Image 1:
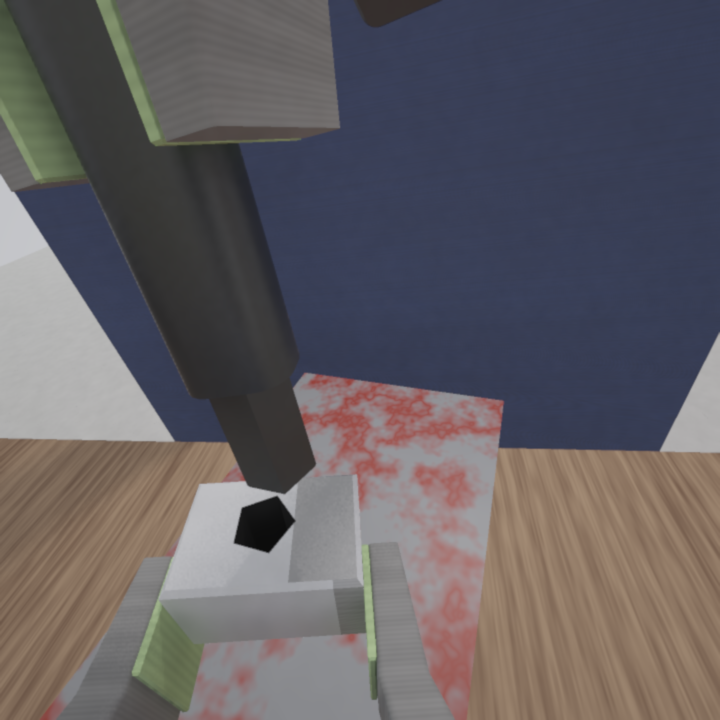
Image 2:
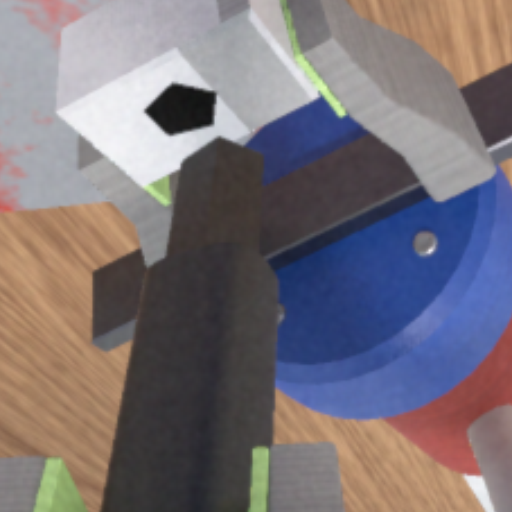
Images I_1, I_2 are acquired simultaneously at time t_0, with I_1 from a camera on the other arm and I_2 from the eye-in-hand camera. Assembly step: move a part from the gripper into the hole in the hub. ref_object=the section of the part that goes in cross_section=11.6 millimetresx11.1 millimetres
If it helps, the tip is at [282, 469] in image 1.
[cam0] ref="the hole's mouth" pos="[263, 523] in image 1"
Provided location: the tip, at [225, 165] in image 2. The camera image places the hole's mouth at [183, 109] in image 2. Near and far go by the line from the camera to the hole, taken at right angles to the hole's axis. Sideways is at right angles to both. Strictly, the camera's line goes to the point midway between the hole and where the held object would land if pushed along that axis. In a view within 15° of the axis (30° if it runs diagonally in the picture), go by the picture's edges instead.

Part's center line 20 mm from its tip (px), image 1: [244, 368]
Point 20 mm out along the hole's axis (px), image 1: [240, 453]
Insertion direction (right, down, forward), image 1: [0.05, 0.82, 0.57]
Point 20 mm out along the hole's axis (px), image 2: [192, 212]
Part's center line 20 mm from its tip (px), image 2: [211, 286]
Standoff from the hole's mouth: 15.1 mm
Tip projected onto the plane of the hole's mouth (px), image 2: [214, 91]
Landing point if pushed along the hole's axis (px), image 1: [294, 519]
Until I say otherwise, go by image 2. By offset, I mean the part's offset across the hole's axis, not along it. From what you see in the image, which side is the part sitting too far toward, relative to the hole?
The right
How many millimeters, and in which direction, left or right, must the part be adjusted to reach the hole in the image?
5.2 mm, left
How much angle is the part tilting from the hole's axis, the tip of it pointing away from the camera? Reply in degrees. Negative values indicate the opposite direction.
3
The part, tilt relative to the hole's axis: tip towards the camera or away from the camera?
Away
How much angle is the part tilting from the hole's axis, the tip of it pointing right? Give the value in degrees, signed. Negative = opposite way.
10
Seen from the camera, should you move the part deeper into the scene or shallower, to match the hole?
Deeper
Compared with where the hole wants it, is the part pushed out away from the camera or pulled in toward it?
Pulled in
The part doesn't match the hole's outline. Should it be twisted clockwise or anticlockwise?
anticlockwise
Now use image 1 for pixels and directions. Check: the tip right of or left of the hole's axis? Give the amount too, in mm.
5.7 mm right
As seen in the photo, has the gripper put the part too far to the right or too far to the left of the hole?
It has put it too far to the right.
